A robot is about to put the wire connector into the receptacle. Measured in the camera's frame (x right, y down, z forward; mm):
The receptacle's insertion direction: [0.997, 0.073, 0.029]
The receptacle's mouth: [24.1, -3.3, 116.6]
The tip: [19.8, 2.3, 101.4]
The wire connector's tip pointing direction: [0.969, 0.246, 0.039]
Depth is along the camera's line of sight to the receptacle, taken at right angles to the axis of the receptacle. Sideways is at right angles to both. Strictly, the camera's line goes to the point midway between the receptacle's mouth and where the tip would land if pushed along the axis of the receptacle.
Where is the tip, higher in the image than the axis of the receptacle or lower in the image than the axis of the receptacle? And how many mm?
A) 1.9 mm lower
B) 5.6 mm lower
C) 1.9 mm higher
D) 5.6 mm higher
B
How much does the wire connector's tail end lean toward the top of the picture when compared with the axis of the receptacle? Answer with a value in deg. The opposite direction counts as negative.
10
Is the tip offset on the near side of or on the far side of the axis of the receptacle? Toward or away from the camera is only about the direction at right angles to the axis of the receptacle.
near side
